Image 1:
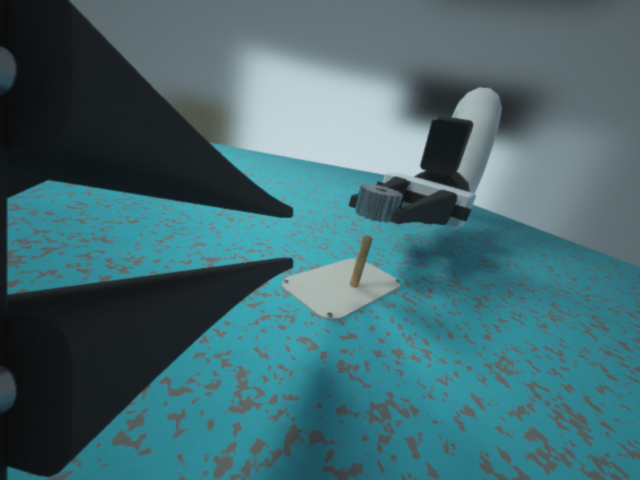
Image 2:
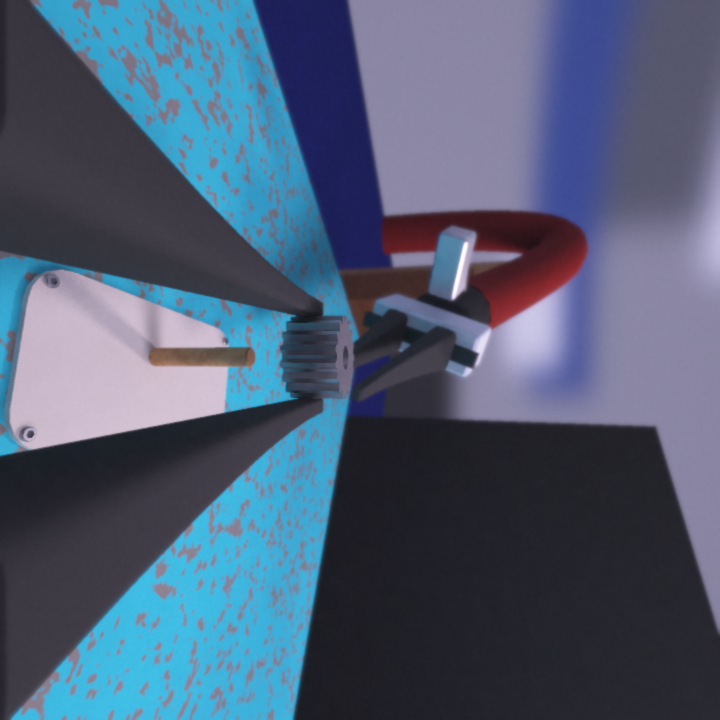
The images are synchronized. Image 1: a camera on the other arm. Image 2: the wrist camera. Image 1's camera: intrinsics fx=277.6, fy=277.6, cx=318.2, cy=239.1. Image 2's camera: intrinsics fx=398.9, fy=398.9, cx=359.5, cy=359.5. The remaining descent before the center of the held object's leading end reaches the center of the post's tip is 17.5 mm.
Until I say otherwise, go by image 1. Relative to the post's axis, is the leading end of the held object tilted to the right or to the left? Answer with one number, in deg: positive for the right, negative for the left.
+1
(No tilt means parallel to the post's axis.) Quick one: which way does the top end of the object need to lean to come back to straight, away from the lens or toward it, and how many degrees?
Away from the lens, 3°
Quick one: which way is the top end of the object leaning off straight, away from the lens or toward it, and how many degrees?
Toward the lens, 3°
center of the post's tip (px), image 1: x=368, y=237
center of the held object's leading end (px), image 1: x=374, y=215
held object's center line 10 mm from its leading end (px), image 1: x=378, y=202
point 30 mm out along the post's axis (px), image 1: x=379, y=198
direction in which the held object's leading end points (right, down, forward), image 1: [-0.18, 0.90, 0.40]
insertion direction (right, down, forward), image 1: [-0.21, 0.91, 0.36]
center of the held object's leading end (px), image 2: x=295, y=357
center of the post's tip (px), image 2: x=251, y=356
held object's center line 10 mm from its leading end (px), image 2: x=321, y=357
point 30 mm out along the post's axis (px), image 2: x=327, y=356
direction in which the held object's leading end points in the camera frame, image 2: [-0.98, 0.00, 0.18]
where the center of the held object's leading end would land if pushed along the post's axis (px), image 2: x=251, y=357
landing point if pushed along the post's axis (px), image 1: x=368, y=237
